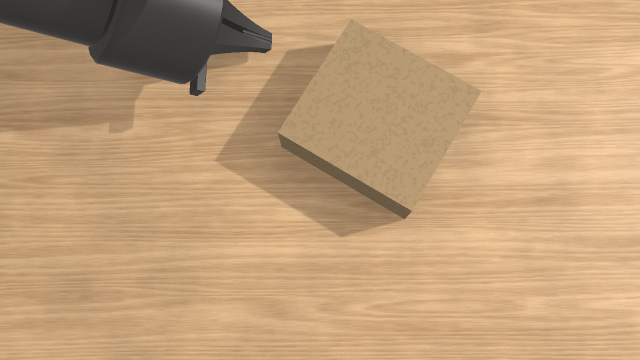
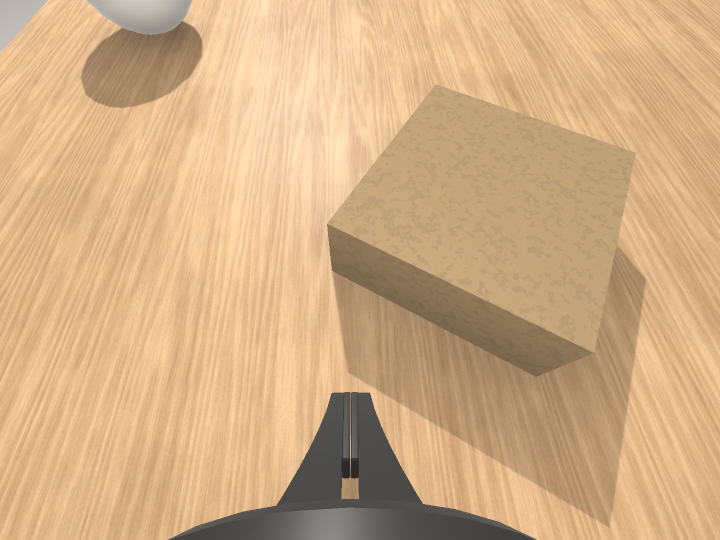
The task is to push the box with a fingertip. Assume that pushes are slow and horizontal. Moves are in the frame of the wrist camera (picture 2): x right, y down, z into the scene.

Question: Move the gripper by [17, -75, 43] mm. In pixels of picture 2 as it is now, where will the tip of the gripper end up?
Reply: [392, 192]

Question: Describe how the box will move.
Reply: It slides, and turns clockwise by about 25° (seen from above).

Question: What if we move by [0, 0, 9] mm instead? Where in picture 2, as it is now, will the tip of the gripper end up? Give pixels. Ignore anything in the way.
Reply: [351, 389]

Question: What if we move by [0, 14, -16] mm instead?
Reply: [349, 479]

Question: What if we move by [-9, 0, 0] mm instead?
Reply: [321, 400]

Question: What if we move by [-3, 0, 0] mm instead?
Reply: [342, 400]

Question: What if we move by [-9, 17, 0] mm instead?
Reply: [320, 455]
